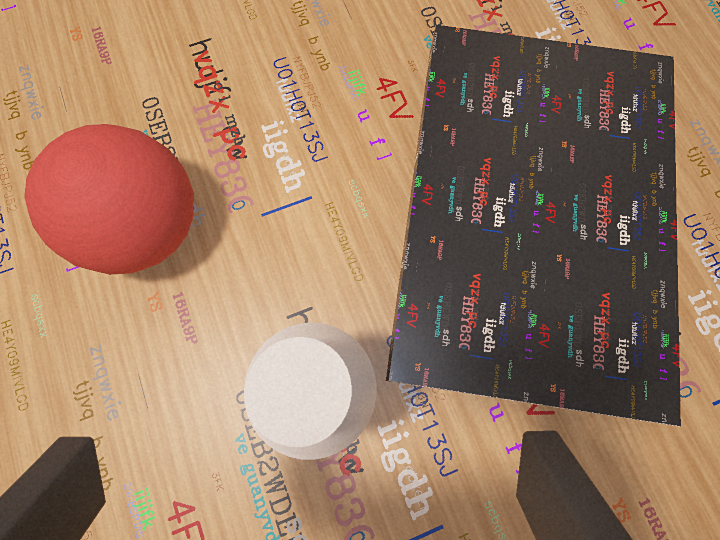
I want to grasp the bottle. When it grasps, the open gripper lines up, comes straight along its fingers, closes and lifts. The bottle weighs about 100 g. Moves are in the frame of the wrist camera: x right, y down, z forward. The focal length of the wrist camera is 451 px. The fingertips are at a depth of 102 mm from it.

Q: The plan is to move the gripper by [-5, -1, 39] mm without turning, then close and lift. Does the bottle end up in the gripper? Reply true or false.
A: true

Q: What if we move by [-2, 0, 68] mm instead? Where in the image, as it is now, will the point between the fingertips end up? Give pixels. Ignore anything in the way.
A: [326, 386]

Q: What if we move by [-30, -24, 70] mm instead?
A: [251, 323]

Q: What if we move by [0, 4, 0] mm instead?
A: [311, 481]

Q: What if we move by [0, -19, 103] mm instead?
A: [335, 325]

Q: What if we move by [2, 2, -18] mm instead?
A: [309, 516]

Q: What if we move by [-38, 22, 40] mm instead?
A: [203, 480]
